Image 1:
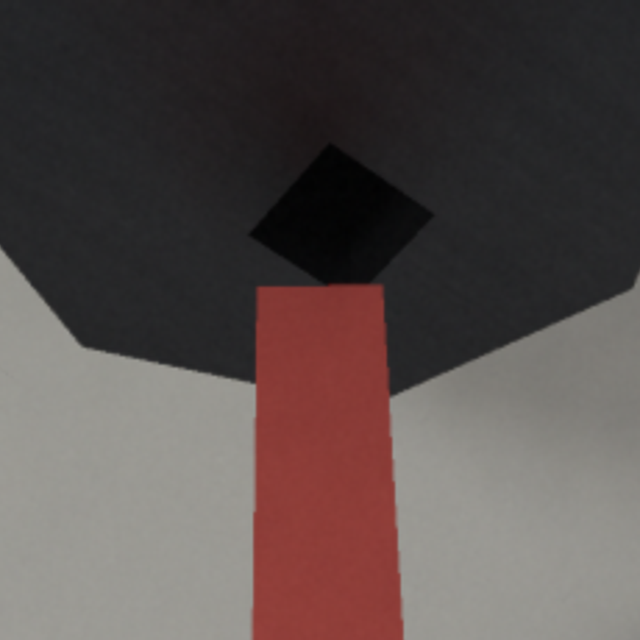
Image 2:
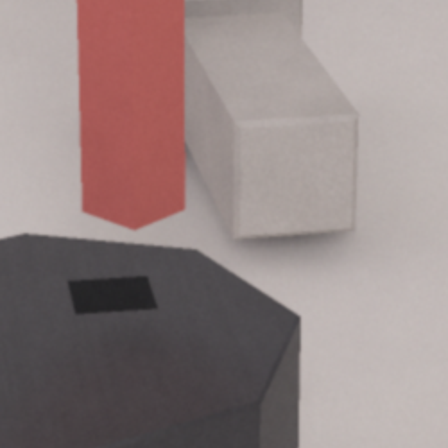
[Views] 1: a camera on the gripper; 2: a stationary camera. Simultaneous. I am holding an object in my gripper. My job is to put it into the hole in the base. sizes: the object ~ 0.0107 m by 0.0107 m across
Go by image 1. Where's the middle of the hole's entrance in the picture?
[341, 224]
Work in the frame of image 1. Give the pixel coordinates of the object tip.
[321, 336]
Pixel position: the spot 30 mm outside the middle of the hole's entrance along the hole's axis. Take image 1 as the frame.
[349, 436]
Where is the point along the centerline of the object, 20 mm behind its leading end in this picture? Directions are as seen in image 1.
[324, 488]
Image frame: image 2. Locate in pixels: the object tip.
[133, 210]
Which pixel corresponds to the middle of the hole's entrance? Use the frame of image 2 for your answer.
[112, 294]
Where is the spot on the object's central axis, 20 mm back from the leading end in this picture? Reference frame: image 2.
[131, 80]
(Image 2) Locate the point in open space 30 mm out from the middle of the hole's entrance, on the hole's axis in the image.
[108, 103]
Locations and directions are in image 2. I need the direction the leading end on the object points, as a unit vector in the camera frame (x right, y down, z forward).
[0.01, 0.93, 0.37]
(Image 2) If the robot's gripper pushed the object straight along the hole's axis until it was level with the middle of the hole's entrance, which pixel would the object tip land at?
[134, 293]
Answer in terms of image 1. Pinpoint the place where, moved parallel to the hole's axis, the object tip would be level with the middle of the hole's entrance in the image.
[319, 250]
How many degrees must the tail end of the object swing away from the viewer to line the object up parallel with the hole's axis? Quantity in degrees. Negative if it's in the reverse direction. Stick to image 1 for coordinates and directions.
0.0
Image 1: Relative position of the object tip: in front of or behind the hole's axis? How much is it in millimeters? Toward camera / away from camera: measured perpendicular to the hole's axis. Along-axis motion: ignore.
2.7 mm behind
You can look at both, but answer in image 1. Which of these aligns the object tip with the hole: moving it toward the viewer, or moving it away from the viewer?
toward
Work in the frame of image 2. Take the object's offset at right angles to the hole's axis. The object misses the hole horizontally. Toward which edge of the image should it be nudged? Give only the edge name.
left
